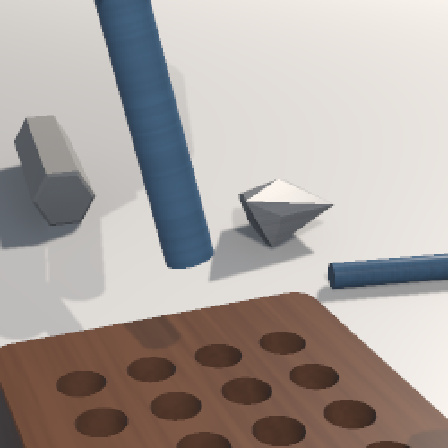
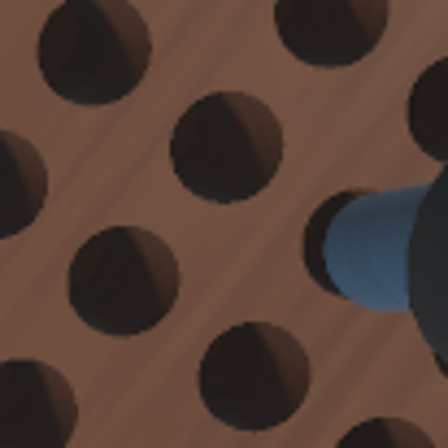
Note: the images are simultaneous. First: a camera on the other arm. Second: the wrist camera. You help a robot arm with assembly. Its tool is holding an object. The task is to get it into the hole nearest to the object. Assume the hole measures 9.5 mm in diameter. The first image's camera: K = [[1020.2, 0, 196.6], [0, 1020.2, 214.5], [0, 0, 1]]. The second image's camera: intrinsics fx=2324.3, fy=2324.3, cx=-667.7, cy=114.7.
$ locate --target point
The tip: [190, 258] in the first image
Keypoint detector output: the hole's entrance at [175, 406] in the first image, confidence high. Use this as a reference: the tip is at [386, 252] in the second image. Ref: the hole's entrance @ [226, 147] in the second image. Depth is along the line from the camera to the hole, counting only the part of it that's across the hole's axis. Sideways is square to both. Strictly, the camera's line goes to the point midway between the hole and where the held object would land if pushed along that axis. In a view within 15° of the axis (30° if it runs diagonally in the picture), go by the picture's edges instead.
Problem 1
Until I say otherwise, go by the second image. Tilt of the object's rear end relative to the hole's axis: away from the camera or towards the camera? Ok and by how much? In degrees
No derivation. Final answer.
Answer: 9° towards

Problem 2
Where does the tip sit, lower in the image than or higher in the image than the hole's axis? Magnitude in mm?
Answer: 3 mm lower

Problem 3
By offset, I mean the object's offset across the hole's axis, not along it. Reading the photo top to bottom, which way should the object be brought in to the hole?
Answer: Toward the top

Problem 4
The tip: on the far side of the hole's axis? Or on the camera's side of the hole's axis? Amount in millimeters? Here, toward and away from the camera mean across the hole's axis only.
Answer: 1 mm to the far side
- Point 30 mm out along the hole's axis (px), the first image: [172, 255]
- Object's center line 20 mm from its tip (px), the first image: [160, 146]
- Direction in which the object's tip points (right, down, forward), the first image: [0.24, 0.92, 0.33]
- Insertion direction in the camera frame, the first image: [0.01, 0.93, 0.37]
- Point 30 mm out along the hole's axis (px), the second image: [386, 202]
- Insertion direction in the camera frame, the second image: [0.01, -0.12, 0.99]
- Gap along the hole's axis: 30 mm
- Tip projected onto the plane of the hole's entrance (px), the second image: [225, 188]
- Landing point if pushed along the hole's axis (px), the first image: [192, 411]

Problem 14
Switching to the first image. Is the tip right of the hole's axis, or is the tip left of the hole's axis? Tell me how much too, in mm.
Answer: 3 mm right

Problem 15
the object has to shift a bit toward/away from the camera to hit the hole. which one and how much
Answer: away, 2 mm

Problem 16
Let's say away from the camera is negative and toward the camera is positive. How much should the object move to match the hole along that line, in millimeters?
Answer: -2 mm
